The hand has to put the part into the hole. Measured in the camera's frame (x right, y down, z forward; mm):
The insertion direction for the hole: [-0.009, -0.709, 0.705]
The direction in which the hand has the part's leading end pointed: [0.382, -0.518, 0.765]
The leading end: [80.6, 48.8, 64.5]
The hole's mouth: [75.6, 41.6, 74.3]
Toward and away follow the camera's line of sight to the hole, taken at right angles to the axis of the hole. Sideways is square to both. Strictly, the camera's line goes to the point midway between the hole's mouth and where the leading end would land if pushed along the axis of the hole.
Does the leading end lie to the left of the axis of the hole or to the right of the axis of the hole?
right
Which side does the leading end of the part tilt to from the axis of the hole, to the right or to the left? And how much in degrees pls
right, 9°
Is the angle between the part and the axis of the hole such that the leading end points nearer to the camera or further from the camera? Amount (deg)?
further, 24°
